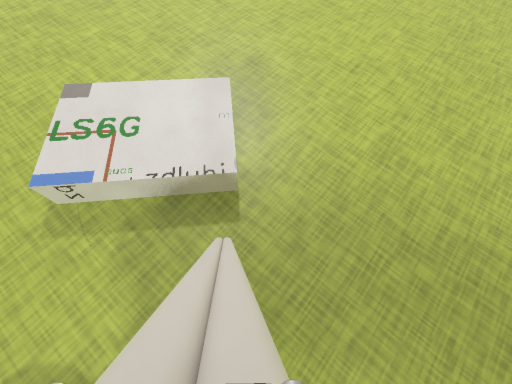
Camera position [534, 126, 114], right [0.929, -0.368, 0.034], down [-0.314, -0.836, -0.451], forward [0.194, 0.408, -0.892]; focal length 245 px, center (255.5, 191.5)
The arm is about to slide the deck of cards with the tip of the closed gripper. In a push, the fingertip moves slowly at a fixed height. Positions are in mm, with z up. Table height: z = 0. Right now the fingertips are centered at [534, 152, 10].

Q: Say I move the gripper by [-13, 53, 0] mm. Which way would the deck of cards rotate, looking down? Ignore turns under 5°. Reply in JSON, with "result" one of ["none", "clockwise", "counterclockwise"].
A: {"result": "none"}

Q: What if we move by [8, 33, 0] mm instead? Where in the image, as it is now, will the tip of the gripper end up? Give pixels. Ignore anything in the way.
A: [218, 181]

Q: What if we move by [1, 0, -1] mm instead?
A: [225, 251]
